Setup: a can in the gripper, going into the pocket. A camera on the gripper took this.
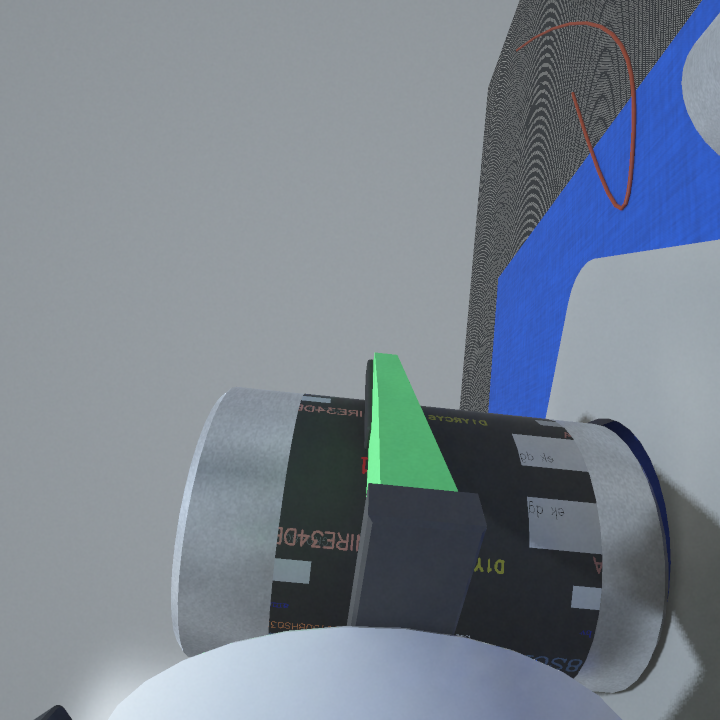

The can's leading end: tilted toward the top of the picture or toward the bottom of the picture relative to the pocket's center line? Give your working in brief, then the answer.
Leading end at (593, 547)
50 mm back along its center line: (401, 529)
If it were straight, that would be at (401, 520)
The difference has a component of 8.5 px toward the bottom of the picture
At about 4.09 px/mm, that's 8.5 / 4.09 = 2.1 mm
Its tail end leans asin(2.1 / 50) = 2° that way, so its leading end points toward the top of the picture
Answer: up
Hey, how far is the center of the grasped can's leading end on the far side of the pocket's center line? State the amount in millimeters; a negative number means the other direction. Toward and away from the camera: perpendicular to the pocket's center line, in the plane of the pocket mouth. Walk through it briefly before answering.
Leading end at (593, 547), pocket at (593, 540)
Gap along the axis ≈ 1.6 mm
Pushed straight in, it lands at (599, 548)
Its miss has a component of 6.3 px nearer to the camera
Scale that way ≈ 1.89 px/mm
Offset = 6.3 / 1.89 = 3.3 mm
Answer: -3.3
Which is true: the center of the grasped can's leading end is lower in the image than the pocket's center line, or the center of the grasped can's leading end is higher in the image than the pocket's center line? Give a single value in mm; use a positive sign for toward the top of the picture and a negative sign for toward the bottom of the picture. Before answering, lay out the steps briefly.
Leading end at (593, 547), pocket at (593, 540)
Gap along the axis ≈ 1.6 mm
Pushed straight in, it lands at (599, 548)
Its miss has a component of 7.0 px toward the bottom of the picture
Scale that way ≈ 4.02 px/mm
Offset = 7.0 / 4.02 = 1.7 mm
Answer: -1.7
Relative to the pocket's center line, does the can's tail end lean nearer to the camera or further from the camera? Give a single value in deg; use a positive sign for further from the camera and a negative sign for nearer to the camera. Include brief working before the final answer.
Leading end at (593, 547)
50 mm back along its center line: (401, 529)
If it were straight, that would be at (401, 520)
The difference has a component of 0.6 px nearer to the camera
At about 0.47 px/mm, that's 0.6 / 0.47 = 1.3 mm
Its tail end leans asin(1.3 / 50) = 1° that way, so its leading end points further from the camera
Answer: -1
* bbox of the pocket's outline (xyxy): [545, 419, 670, 684]
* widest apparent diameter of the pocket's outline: 265 px
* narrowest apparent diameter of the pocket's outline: 125 px
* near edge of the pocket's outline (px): (670, 550)
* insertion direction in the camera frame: [0.99, 0.14, 0.00]
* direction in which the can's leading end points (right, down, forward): [0.99, 0.11, 0.04]
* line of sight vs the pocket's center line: 64 degrees
